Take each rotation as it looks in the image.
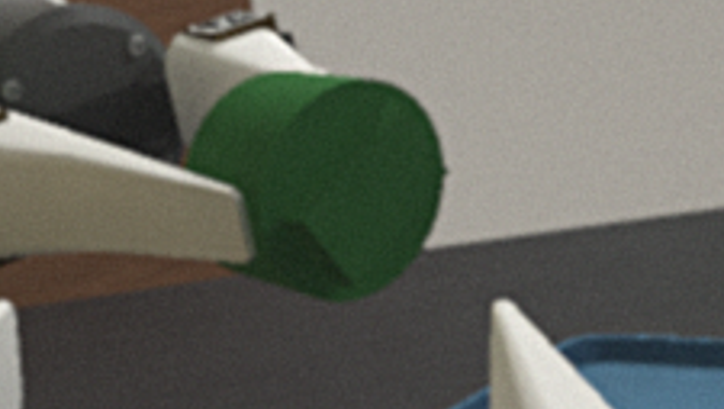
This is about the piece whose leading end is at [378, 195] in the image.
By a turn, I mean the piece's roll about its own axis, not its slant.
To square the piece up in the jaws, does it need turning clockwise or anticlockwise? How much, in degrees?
clockwise, 26°

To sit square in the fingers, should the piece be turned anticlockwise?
no
